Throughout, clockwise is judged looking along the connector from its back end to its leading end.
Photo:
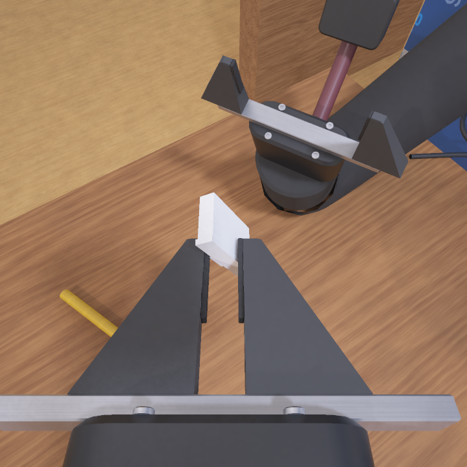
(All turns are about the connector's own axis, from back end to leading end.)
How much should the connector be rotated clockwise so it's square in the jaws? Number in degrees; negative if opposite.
+28
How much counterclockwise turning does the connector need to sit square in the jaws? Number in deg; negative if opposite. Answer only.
-28
